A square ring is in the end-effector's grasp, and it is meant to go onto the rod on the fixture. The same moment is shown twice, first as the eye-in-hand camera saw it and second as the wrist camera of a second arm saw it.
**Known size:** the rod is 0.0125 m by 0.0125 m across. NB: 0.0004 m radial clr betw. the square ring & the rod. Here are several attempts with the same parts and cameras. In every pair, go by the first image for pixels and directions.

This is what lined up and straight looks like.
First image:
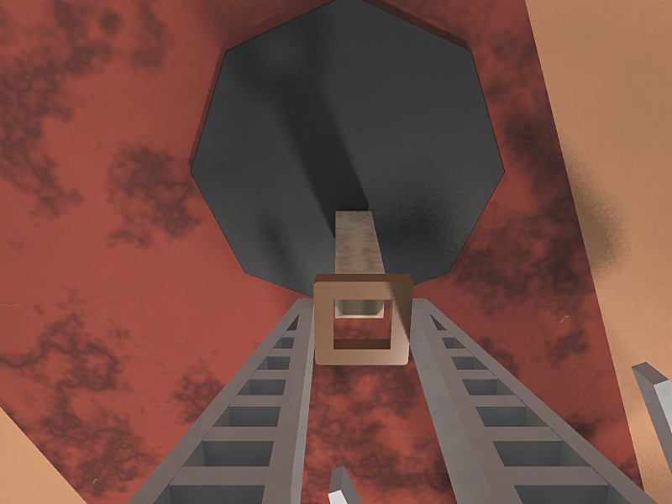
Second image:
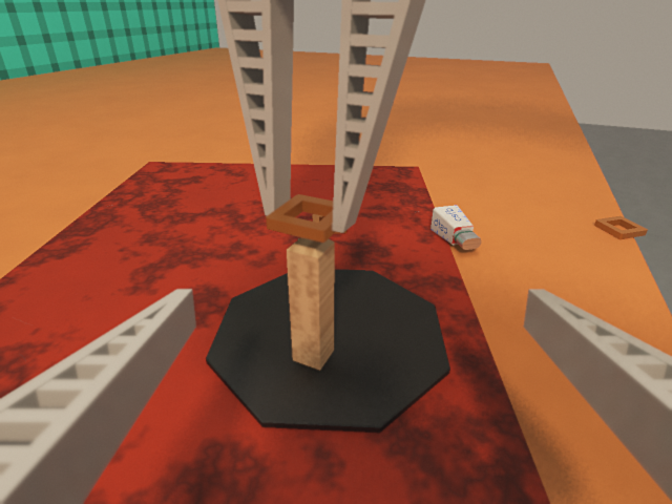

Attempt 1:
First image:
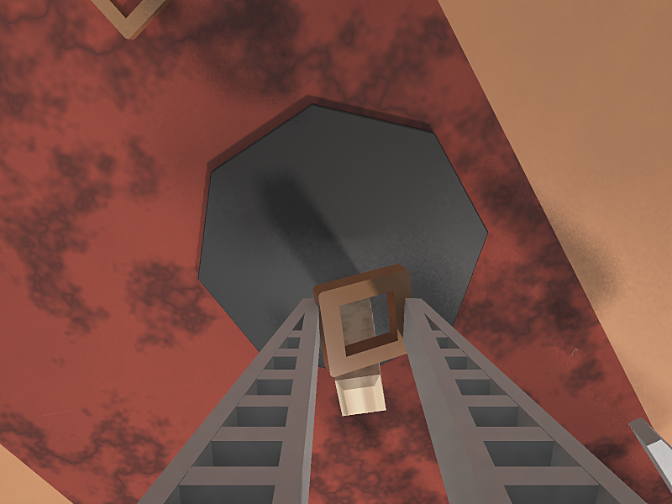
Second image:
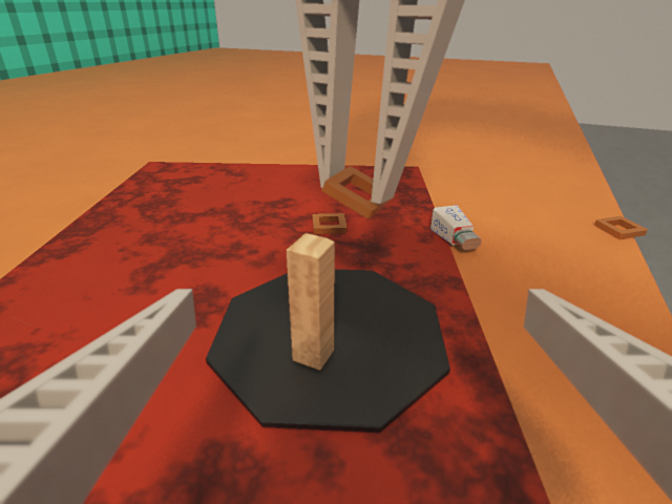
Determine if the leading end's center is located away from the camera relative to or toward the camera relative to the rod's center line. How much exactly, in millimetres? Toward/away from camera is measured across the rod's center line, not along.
31 mm toward
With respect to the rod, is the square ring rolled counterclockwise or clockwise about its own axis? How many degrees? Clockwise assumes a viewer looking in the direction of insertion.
3 degrees clockwise
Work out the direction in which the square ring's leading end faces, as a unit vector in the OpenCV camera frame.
[-0.33, -0.30, 0.89]

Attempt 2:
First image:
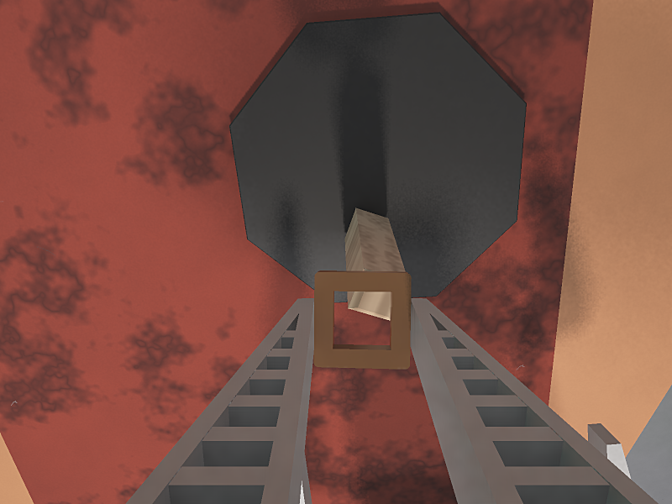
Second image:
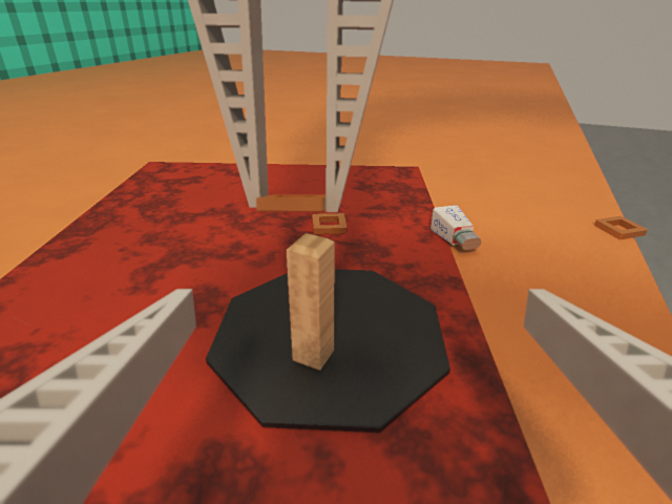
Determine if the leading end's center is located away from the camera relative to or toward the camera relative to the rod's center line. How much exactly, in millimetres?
2 mm toward
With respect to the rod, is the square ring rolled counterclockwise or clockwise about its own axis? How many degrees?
18 degrees counterclockwise
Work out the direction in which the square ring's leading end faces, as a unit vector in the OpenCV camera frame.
[0.05, -0.04, 1.00]

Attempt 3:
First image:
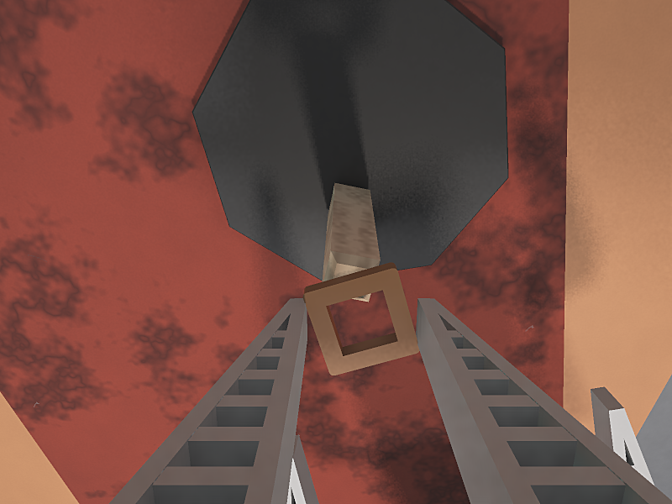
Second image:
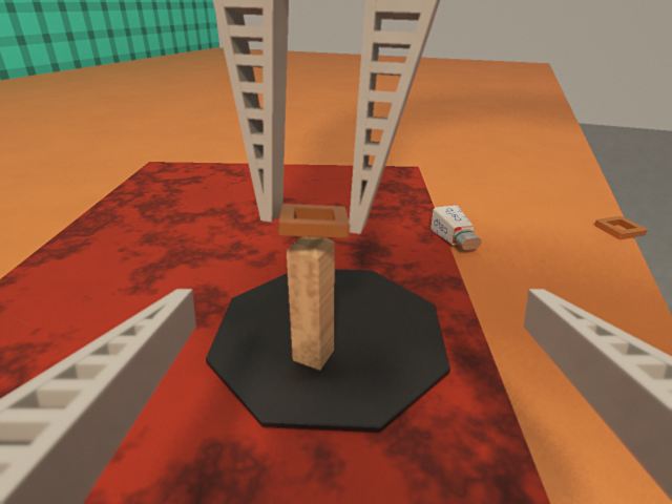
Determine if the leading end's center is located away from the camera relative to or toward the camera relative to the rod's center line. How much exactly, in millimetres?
5 mm away
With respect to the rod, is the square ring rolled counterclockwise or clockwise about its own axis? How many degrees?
29 degrees counterclockwise
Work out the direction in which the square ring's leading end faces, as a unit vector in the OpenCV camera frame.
[0.00, -0.29, 0.96]

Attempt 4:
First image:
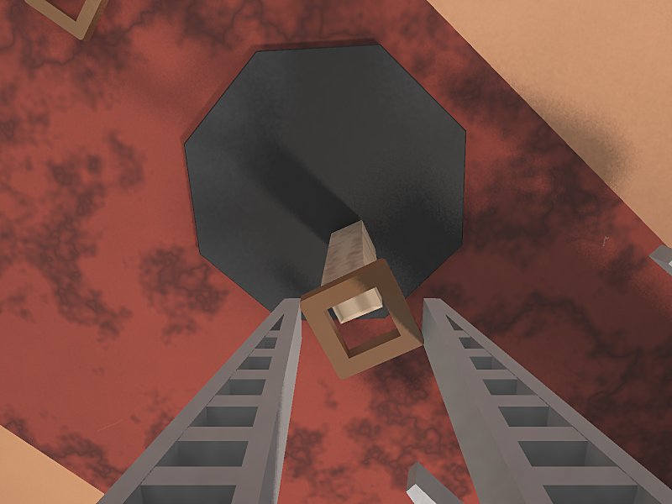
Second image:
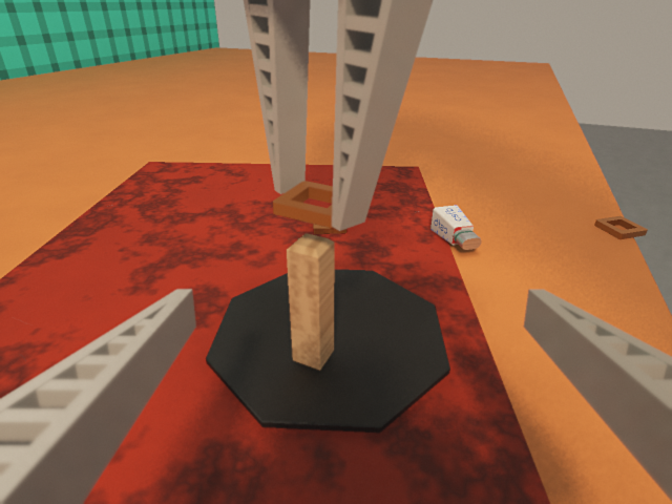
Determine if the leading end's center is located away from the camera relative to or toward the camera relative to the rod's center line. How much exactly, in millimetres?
1 mm toward
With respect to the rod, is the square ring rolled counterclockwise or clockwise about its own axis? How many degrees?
1 degree counterclockwise
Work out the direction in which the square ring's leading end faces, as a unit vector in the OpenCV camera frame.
[0.02, -0.27, 0.96]
